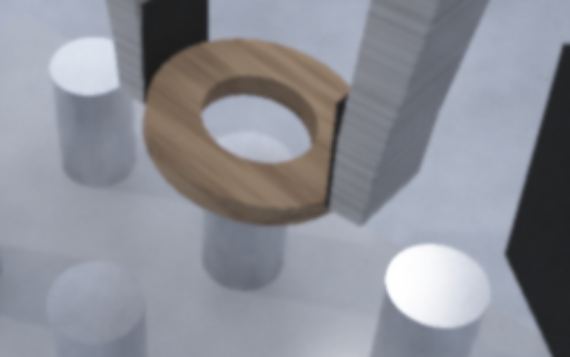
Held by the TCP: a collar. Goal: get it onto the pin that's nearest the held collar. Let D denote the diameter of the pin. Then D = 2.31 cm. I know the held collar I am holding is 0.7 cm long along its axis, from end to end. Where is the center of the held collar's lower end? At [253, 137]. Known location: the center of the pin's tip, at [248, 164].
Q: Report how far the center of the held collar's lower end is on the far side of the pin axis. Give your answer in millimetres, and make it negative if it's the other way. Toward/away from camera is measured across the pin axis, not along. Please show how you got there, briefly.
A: Lower end at [253, 137], pin at [248, 164]
Gap along the axis ≈ 18.5 mm
Pushed straight on, it lands at [250, 187]
Its miss has a component of 22.4 px to the near side
Scale that way ≈ 3.0 px/mm
Offset = 22.4 / 3.0 = 7.5 mm
Final answer: -7.5
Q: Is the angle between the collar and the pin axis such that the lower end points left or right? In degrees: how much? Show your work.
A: Lower end at [253, 137]
10 mm back along its center line: [262, 108]
If it were straight, that would be at [255, 108]
The difference has a component of 7.0 px right
At about 4.35 px/mm, that's 7.0 / 4.35 = 1.6 mm
Its back end leans asin(1.6 / 10) = 9° that way, so its lower end points left
Final answer: left, 9°
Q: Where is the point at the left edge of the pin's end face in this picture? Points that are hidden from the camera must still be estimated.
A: [203, 161]
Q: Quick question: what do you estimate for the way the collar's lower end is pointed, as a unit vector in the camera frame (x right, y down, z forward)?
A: [-0.11, 0.65, 0.75]
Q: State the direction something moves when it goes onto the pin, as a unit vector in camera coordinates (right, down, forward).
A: [0.05, 0.67, 0.74]
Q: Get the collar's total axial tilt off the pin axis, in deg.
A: 9°
